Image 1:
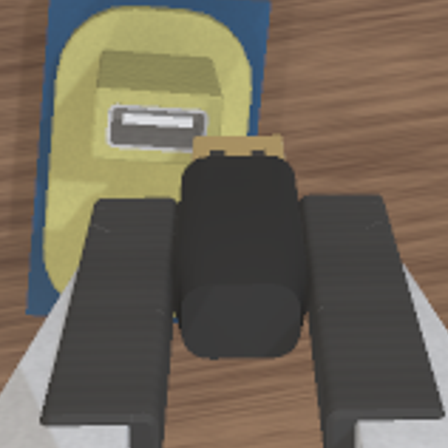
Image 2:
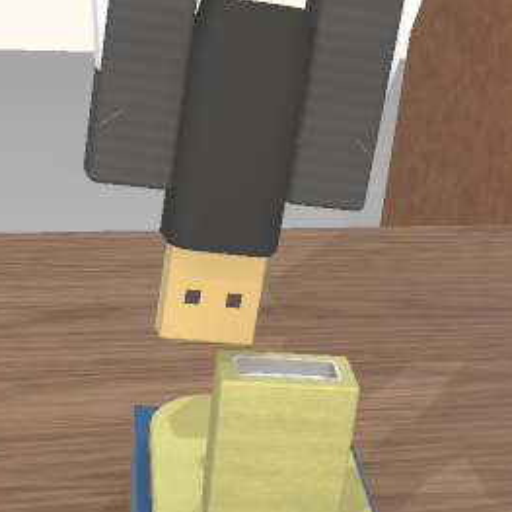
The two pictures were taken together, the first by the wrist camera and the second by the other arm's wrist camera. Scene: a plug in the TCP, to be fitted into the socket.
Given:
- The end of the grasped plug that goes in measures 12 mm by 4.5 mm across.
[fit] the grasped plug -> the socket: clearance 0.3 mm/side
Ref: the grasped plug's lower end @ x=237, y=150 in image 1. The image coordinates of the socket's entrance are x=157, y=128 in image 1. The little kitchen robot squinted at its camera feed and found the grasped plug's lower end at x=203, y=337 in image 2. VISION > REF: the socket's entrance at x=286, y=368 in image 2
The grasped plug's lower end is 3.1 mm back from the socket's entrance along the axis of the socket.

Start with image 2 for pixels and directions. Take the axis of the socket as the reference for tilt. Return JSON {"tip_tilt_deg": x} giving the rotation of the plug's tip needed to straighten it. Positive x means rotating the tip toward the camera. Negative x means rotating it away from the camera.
{"tip_tilt_deg": -7}

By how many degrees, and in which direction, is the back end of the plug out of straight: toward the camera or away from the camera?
7°, away from the camera

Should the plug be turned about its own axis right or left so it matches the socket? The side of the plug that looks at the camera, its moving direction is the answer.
Left

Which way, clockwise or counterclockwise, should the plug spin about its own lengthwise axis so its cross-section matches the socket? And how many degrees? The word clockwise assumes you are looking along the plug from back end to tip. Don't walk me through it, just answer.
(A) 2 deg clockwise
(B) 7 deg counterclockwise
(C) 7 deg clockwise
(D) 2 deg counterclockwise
C

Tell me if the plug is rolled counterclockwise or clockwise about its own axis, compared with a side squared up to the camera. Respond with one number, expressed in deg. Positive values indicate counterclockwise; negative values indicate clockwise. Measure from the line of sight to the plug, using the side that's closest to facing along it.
14

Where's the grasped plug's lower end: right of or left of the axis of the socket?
Left

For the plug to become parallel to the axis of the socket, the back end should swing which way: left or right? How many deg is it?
Left, 3 deg
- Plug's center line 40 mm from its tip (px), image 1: x=240, y=317
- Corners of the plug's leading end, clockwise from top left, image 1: x=193, y=136, x=282, y=134, x=282, y=165, x=194, y=166
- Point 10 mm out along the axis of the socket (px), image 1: x=158, y=152
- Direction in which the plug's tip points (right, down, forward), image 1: [-0.01, -0.26, 0.97]
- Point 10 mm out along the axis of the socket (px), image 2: x=295, y=295
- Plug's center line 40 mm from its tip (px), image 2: x=254, y=9
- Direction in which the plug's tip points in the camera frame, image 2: [-0.14, 0.93, 0.35]
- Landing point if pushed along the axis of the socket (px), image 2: x=200, y=359
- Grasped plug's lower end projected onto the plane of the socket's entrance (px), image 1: x=235, y=143
